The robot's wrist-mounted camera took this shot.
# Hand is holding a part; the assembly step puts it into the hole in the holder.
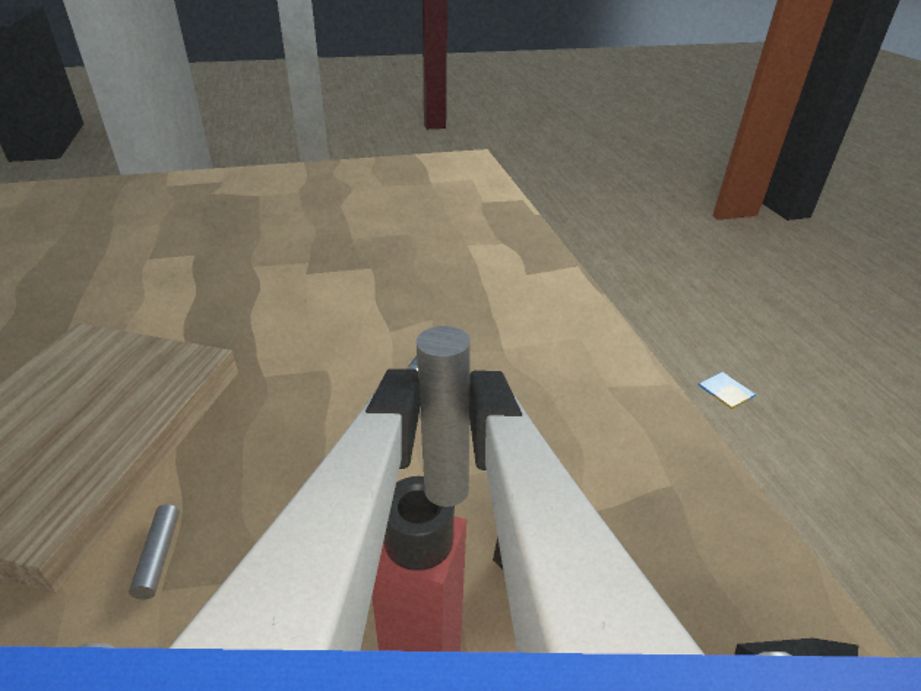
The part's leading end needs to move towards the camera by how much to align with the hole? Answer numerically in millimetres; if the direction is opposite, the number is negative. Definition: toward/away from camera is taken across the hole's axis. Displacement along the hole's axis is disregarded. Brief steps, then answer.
Tip at (447, 489), hole at (417, 503)
Gap along the axis ≈ 23.6 mm
Pushed straight in, it lands at (446, 540)
Its miss has a component of 37.8 px towards the camera
Scale that way ≈ 2.76 px/mm
Offset = 37.8 / 2.76 = 13.7 mm
Answer: -13.7
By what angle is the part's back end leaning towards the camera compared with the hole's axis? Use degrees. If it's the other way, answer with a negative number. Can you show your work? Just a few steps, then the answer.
Tip at (447, 489)
30 mm back along its center line: (444, 404)
If it were straight, that would be at (448, 408)
The difference has a component of 3.8 px away from the camera
At about 2.85 px/mm, that's 3.8 / 2.85 = 1.3 mm
Its back end leans asin(1.3 / 30) = 2° that way, so its tip points towards the camera
Answer: -2
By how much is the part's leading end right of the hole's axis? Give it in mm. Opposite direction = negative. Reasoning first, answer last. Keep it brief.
Tip at (447, 489), hole at (417, 503)
Gap along the axis ≈ 23.6 mm
Pushed straight in, it lands at (446, 540)
Its miss has a component of 28.0 px right
Scale that way ≈ 3.3 px/mm
Offset = 28.0 / 3.3 = 8.5 mm
Answer: 8.5
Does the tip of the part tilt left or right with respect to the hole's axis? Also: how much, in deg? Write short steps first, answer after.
Tip at (447, 489)
30 mm back along its center line: (444, 404)
If it were straight, that would be at (448, 408)
The difference has a component of 3.2 px left
At about 4.14 px/mm, that's 3.2 / 4.14 = 0.8 mm
Its back end leans asin(0.8 / 30) = 2° that way, so its tip points right
Answer: right, 2°
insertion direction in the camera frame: [-0.02, 0.79, 0.61]
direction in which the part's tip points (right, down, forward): [0.01, 0.81, 0.58]
